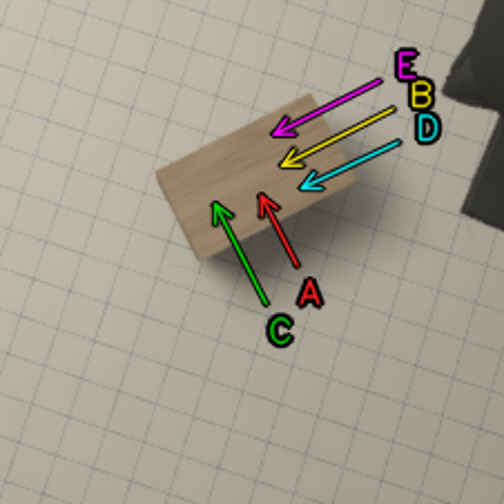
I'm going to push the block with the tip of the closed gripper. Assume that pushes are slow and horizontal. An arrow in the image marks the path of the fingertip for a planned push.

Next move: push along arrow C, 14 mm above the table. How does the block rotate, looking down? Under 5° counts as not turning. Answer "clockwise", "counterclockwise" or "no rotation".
clockwise
